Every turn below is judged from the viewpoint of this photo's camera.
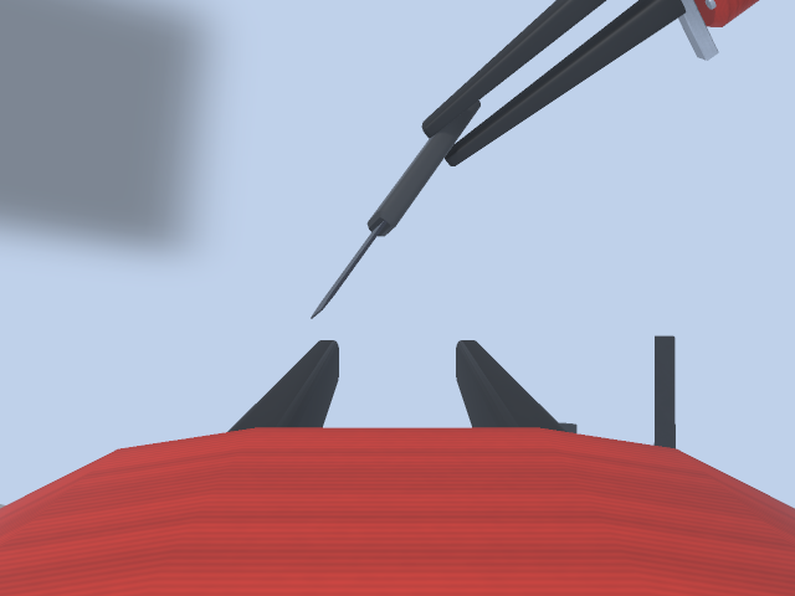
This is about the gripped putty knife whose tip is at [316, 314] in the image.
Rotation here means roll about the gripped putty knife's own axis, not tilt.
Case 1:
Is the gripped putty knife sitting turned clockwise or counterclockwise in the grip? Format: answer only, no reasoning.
Counterclockwise
